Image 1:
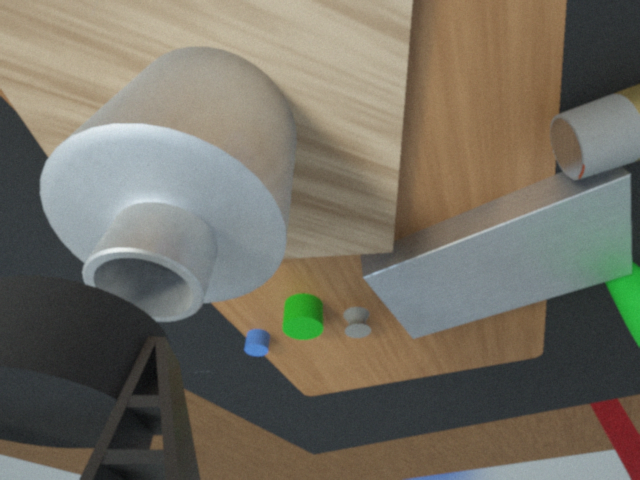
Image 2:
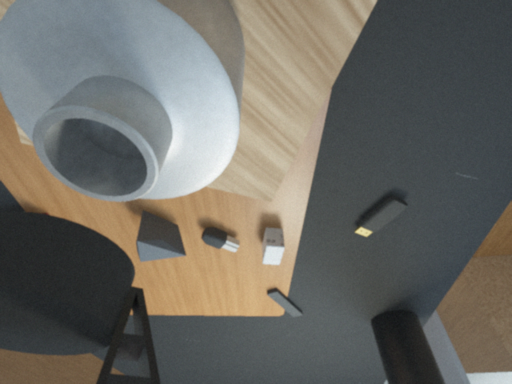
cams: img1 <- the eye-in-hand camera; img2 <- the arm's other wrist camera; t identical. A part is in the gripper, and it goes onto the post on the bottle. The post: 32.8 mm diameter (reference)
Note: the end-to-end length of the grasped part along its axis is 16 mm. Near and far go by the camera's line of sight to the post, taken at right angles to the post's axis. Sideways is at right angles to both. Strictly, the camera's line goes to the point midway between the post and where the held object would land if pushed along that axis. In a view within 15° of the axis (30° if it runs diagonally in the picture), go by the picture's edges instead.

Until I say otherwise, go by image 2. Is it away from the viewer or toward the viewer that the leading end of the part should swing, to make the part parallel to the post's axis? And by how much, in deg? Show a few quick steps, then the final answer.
If it were straight, the part would be seen about 63° from end-on
It's seen about 63° from end-on
Its rear end leans 63 - 63 = 0°
Answer: 0°
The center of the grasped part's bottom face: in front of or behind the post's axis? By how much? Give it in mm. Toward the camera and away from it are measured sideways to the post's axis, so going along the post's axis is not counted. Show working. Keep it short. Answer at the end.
Image 2: leading end at (59,260), post at (97,161)
Image 1: leading end at (78,333), post at (144,290)
Let g be the gap along the axis, d the offset away from image 2's camera, and s the offset to the right in image 2
s ≈ 4.8 mm
In image 2 it looks 26.1 mm out along the axis: 0.72 g + 0.7 d - 0.03 s = 26.1
In image 1 it looks 12.2 mm out along the axis: 0.83 g - 0.54 d + 0.14 s = 12.2
Solving: g = 22.9 mm, d = 13.9 mm
Answer: 13.9 mm behind
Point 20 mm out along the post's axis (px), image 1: (114,355)
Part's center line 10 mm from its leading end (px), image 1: (51,380)
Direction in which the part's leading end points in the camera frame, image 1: [0.00, -0.68, 0.73]
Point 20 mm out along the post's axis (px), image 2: (61,215)
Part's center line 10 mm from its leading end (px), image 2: (36,298)
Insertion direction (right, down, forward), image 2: [0.00, -0.68, 0.73]
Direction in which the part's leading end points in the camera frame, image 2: [0.00, -0.68, 0.73]
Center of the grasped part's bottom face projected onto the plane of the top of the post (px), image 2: (97,196)
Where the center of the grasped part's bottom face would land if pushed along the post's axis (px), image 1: (123,254)
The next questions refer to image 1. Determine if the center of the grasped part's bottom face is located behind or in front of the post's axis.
In front
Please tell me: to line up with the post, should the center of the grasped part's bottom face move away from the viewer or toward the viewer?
Away
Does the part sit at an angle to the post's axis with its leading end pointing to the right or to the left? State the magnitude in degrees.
0°
